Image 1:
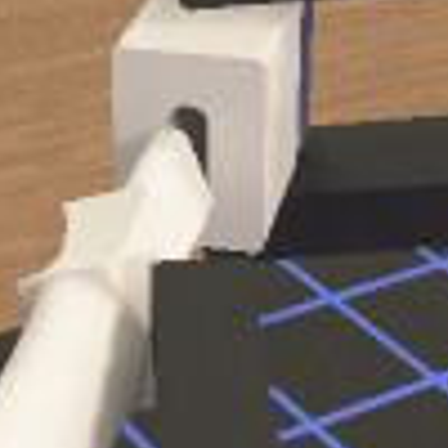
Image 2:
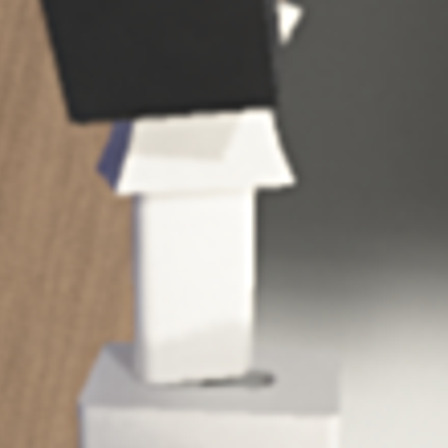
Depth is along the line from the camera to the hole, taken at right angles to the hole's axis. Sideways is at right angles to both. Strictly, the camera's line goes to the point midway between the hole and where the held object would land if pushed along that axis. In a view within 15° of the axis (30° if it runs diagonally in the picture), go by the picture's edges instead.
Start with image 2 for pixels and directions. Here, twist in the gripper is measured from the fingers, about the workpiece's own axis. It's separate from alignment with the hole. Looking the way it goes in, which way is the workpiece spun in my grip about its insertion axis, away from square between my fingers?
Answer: Counterclockwise
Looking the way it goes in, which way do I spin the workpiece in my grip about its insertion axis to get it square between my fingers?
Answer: Clockwise
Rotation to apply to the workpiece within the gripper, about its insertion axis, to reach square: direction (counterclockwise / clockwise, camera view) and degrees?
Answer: clockwise, 21°
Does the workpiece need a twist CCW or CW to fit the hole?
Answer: It needs a 21° twist CW.
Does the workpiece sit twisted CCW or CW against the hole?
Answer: It sits twisted 21° CCW.
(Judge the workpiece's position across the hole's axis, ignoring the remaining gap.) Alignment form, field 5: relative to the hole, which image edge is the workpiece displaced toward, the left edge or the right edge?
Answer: Left edge
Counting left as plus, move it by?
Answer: -2.3 mm
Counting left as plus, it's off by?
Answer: 2.3 mm
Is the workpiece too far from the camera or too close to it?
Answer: Too far from the camera, by 0.8 mm.
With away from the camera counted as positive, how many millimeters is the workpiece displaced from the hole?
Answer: 0.8 mm
